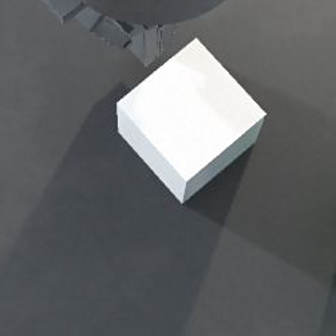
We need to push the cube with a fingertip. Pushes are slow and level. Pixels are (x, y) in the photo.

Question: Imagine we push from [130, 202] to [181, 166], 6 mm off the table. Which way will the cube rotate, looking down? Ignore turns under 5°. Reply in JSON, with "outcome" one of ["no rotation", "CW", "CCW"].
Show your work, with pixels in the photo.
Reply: In the photo, it goes mostly right.
The center of mass is at [189, 123]. Projected to the push's height, it's at [187, 133].
The push's line passes below the center of mass.
Pushing right, below the center of mass, turns it counterclockwise.
Answer: {"outcome": "CCW"}
